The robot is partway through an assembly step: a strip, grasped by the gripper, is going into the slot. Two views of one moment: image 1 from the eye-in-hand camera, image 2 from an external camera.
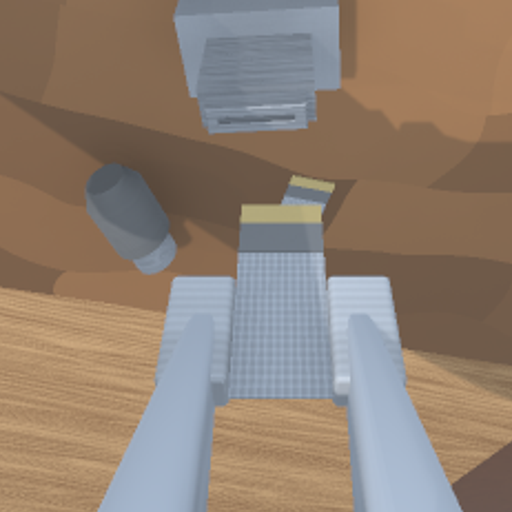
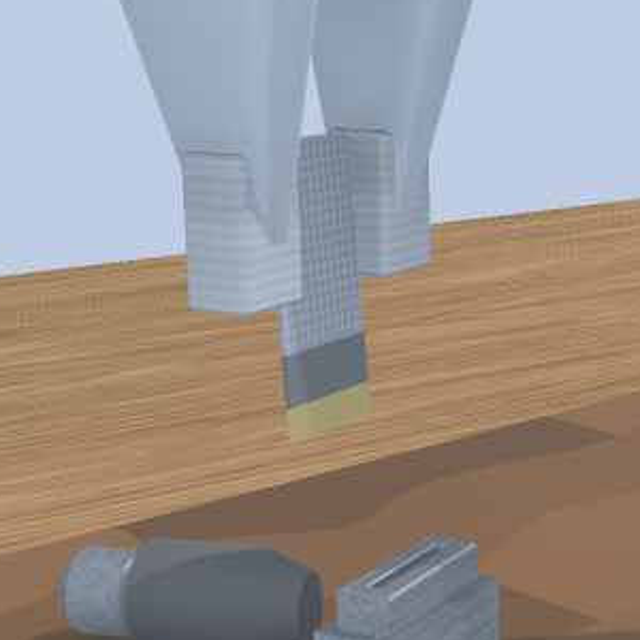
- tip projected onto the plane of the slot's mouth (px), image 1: (281, 144)
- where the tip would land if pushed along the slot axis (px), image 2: (335, 567)
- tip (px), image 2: (331, 428)
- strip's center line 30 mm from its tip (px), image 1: (280, 373)
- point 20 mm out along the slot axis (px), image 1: (251, 192)
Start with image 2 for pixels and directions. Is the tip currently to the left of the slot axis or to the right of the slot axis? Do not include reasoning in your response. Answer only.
left
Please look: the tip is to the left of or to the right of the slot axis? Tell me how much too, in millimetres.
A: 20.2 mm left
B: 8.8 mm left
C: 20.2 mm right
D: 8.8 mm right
B
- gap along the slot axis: 17.2 mm
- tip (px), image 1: (281, 206)
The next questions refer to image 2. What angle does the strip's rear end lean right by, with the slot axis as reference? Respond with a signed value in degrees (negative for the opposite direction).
-3
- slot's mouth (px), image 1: (256, 120)
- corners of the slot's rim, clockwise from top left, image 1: (217, 119), (294, 115), (294, 120), (218, 125)
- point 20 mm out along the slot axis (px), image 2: (406, 402)
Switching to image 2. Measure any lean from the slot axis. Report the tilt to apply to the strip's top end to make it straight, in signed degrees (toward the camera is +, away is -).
+2°
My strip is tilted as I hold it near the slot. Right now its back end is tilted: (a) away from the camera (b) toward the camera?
a
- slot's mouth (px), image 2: (409, 564)
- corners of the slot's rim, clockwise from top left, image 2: (368, 585), (436, 543), (447, 545), (380, 587)
